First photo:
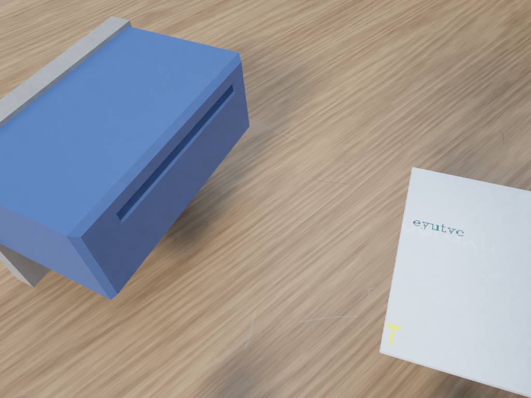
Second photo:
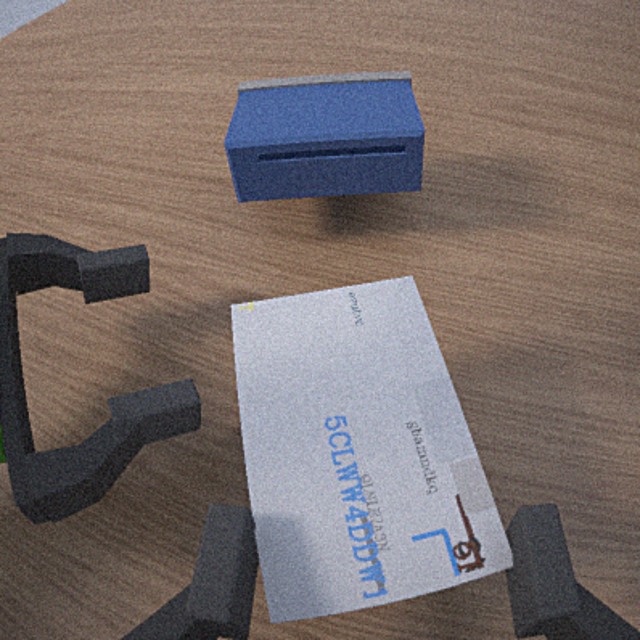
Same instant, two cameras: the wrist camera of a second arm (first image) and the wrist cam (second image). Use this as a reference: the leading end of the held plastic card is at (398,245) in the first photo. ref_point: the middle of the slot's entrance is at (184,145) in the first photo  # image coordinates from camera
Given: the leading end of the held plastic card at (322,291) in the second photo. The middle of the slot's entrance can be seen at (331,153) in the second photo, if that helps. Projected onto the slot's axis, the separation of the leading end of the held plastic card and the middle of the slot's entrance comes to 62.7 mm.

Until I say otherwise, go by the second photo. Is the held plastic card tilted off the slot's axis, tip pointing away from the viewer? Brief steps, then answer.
If it were straight, the held plastic card would be seen about 50° from end-on
It's seen about 52° from end-on
Its rear end leans 52 - 50 = 2° away from the viewer, so its tip points toward the viewer
So: No
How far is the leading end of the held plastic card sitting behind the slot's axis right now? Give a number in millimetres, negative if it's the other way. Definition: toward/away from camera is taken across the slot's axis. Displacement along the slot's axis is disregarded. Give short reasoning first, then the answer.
The second photo: tip at (322,291), slot at (331,153)
The first photo: tip at (398,245), slot at (184,145)
Let g be the gap along the axis, d the offset away from the second photo's camera, and s the offset to the right in the second photo
s ≈ -3.5 mm
In the second photo it looks 39.4 mm out along the axis: 0.55 g + 0.83 d + 0.01 s = 39.4
In the first photo it looks 54.3 mm out along the axis: 0.85 g + 0.39 d + 0.36 s = 54.3
Solving: g = 62.6 mm, d = 6.0 mm
So: 6.0
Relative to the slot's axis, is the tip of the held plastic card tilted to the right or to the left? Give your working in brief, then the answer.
Tip at (322,291)
50 mm back along its center line: (360,453)
If it were straight, that would be at (325,455)
The difference has a component of 34.8 px to the right
At about 4.3 px/mm, that's 34.8 / 4.3 = 8.1 mm
Its rear end leans asin(8.1 / 50) = 9° that way, so its tip points to the left
So: Left
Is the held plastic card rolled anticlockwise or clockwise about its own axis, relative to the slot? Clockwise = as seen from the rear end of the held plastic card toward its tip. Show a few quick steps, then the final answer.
Across its tip, its midline runs from (235,305) to (407,277)
Matched to the slot, that would run from (236,306) to (407,275)
So it's rolled about 2° clockwise
So: Clockwise
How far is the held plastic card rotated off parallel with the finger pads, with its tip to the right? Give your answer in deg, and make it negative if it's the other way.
-13
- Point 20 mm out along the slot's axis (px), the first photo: (246,166)
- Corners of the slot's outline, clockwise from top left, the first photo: (233,83), (235,91), (122,221), (118,214)
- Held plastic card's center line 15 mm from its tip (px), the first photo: (464,262)
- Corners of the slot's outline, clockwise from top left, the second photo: (258,155), (405,146), (405,153), (259,162)
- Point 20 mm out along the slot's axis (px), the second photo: (332,185)
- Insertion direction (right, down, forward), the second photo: [-0.06, -0.71, 0.70]
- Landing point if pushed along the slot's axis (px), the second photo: (322,166)
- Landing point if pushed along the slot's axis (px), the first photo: (180,168)
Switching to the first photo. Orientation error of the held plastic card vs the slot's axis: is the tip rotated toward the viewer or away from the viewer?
Toward
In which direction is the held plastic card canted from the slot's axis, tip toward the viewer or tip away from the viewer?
Toward
